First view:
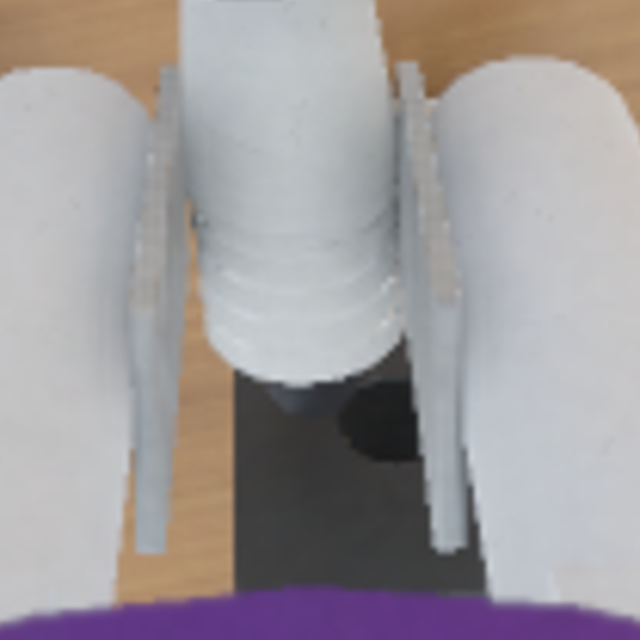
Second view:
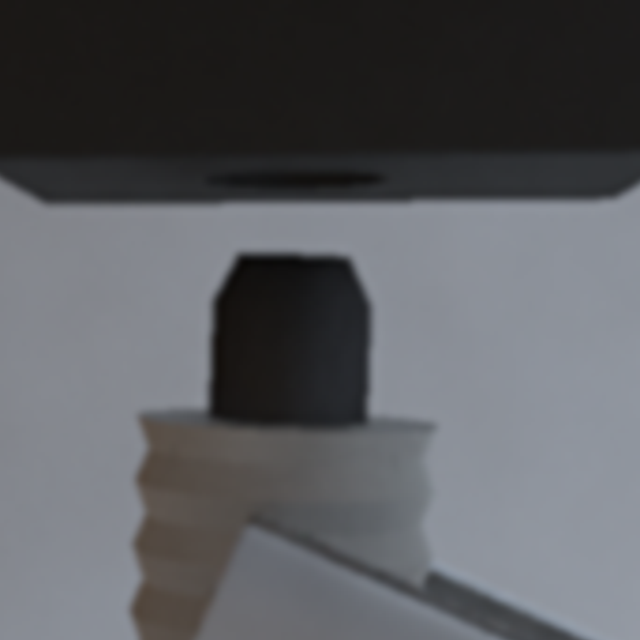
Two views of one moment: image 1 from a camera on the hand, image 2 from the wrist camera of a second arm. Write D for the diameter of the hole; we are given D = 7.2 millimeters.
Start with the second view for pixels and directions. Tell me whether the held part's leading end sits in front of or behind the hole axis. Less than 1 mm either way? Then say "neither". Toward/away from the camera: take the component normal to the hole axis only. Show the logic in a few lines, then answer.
The second view: tip at [294, 254], hole at [295, 180]
The first view: tip at [314, 391], hole at [395, 418]
Let g be the gap along the axis, d the offset away from the second view's camera, and s the offset to the right in the second view
s ≈ -0.1 mm
In the second view it looks 3.0 mm out along the axis: 0.99 g + 0.1 d = 3.0
In the first view it looks -5.0 mm across the axis (right is positive): -1.0 d + 0.01 s = -5.0
Solving: g = 2.5 mm, d = 5.0 mm
=> Behind
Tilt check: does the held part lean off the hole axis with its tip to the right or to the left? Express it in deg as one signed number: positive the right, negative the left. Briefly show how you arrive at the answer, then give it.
Tip at [294, 254]
10 mm back along its center line: [284, 494]
If it were straight, that would be at [296, 495]
The difference has a component of 11.5 px to the left
At about 23.98 px/mm, that's 11.5 / 23.98 = 0.5 mm
Its back end leans asin(0.5 / 10) = 3° that way, so its tip points to the right
=> 3
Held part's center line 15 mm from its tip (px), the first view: [296, 211]
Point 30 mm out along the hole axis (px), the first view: [388, 58]
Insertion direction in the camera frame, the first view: [0.05, 0.76, 0.65]
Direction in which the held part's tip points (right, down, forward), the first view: [0.09, 0.79, 0.61]
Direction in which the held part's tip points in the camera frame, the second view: [0.04, -1.00, 0.00]
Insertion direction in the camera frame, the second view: [-0.01, -1.00, 0.04]
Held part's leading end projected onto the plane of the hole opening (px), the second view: [293, 192]
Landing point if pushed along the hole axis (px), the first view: [315, 419]
